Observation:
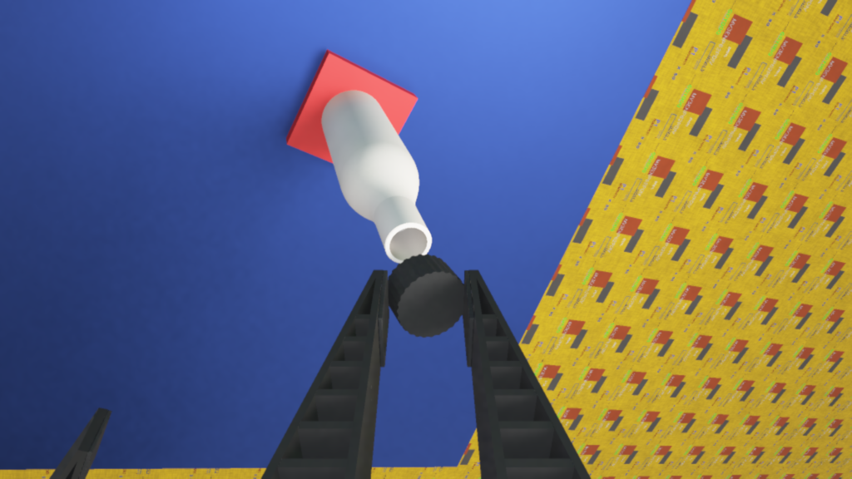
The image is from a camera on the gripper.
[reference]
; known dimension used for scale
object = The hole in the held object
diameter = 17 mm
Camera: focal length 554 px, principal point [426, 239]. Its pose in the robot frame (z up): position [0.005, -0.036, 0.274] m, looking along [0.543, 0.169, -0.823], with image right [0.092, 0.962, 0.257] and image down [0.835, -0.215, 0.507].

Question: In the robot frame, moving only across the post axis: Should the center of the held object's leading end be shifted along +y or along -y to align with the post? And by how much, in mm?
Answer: -y, 0.2 mm
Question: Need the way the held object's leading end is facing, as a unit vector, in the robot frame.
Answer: [0.10, -0.11, -0.99]
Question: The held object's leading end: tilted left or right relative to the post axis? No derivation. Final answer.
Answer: Left
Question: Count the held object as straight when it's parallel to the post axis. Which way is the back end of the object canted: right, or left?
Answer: It's canted right.
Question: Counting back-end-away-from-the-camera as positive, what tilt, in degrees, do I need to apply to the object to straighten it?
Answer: 4 degrees
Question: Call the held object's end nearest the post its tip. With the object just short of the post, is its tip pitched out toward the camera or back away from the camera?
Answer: Back away from the camera
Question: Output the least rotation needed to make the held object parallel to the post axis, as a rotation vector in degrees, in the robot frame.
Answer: [6, 6, 0]
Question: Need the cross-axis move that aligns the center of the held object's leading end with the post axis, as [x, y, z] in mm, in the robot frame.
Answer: [-11.0, -0.2, 0.0]
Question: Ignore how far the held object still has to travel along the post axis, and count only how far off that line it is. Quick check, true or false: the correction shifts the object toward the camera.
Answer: True
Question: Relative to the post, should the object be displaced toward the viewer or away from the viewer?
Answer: Toward the viewer
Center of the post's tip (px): [408, 244]
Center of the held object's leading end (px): [418, 286]
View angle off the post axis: 34 deg
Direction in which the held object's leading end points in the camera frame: [-0.35, -0.39, 0.85]
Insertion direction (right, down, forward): [-0.26, -0.51, 0.82]
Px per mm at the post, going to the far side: 2.6
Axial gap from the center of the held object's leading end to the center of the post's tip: 8.2 mm
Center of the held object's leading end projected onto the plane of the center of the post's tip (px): [412, 271]
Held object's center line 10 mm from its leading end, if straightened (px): [427, 305]
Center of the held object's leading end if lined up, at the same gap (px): [414, 258]
